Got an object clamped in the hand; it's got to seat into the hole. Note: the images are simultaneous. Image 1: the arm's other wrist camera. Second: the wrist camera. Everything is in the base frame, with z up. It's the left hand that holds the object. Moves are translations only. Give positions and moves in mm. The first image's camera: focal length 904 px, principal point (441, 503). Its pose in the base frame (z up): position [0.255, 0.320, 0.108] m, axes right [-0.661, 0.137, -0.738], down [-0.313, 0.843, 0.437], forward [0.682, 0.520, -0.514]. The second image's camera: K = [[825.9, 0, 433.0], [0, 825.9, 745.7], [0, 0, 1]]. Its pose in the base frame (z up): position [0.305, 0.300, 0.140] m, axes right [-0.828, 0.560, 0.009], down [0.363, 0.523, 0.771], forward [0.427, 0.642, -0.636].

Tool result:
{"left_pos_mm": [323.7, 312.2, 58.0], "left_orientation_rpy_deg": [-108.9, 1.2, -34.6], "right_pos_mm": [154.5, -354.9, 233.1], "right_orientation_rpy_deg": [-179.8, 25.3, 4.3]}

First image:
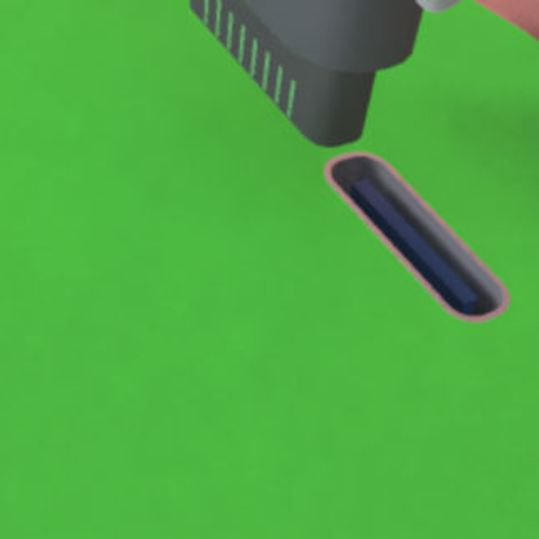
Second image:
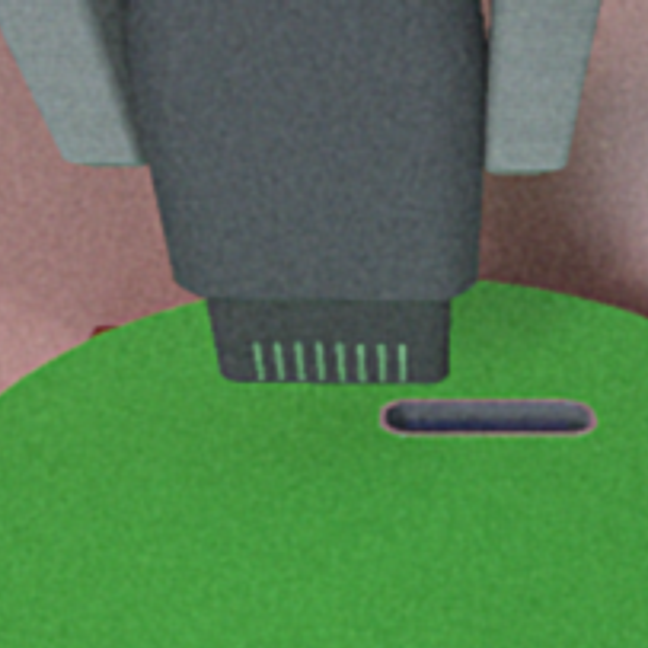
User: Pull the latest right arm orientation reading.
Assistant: [-179.8, 25.3, 4.3]
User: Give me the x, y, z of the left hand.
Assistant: [323.7, 312.2, 58.0]
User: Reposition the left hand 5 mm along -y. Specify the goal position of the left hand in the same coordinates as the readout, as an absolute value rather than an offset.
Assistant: [323.7, 307.2, 58.0]
